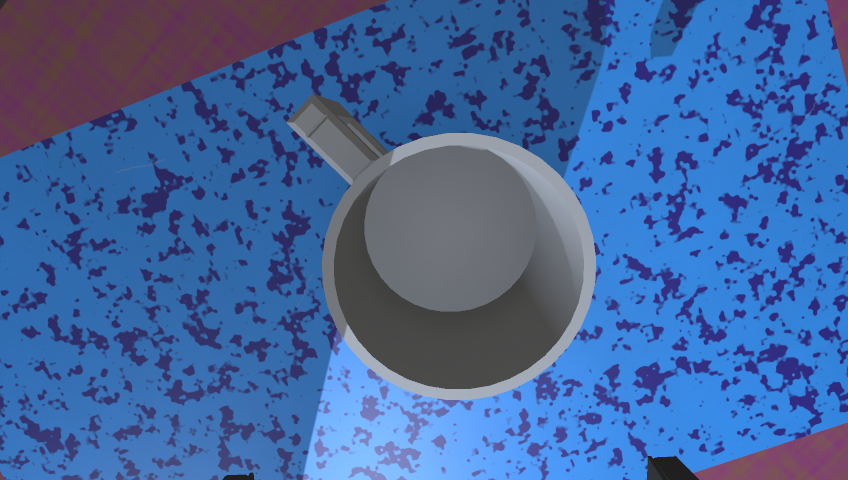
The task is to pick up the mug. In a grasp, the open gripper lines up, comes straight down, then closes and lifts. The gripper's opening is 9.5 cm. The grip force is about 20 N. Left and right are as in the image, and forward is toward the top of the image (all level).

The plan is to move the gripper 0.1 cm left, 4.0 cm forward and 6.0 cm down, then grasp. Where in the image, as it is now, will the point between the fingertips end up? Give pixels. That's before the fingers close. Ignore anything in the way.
(442, 265)

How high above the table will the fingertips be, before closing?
6.3 cm

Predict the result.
It's held firmly, and lifts cleanly.

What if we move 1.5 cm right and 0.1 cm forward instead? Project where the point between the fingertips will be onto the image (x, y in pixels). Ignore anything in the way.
(511, 475)
